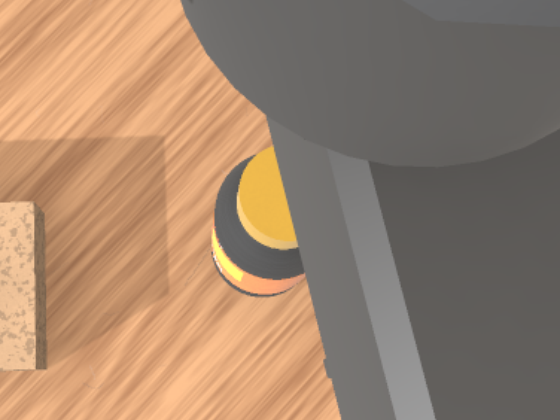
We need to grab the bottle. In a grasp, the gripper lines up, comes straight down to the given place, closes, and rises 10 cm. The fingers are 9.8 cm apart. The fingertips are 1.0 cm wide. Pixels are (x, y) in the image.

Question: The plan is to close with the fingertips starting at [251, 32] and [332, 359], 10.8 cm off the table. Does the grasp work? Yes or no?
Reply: Yes
